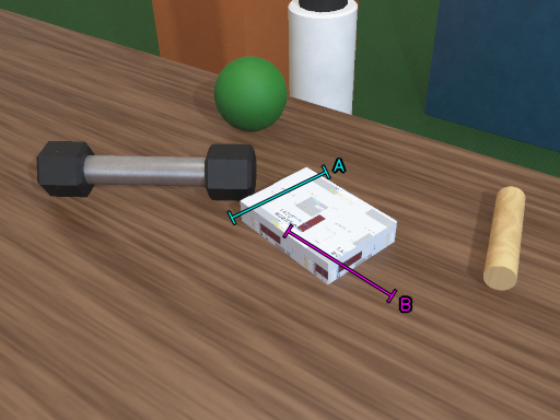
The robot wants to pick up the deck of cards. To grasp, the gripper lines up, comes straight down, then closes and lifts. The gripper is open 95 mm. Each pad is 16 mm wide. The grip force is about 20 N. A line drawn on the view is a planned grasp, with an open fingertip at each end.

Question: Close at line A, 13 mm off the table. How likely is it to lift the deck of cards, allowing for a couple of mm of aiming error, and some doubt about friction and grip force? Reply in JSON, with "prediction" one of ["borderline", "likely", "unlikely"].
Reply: {"prediction": "likely"}
